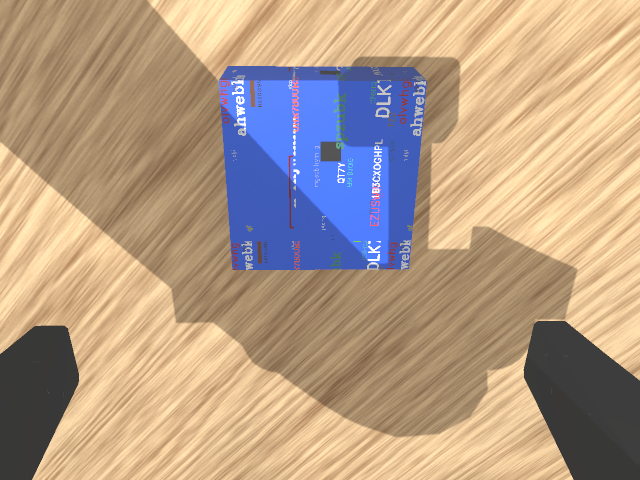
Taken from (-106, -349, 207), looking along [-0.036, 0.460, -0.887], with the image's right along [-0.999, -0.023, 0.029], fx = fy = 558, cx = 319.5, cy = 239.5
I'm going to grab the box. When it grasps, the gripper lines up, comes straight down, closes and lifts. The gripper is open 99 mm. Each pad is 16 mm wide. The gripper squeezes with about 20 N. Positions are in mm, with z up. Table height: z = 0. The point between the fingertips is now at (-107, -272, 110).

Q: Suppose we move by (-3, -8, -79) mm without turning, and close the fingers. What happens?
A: The fingers miss it, and close on air.

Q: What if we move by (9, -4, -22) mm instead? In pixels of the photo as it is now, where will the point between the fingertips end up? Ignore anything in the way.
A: (265, 279)

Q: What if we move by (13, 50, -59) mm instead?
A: (265, 356)

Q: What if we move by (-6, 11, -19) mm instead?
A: (327, 335)

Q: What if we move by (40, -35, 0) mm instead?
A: (91, 197)

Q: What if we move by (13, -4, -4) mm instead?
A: (243, 325)

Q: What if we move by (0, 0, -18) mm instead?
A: (303, 302)
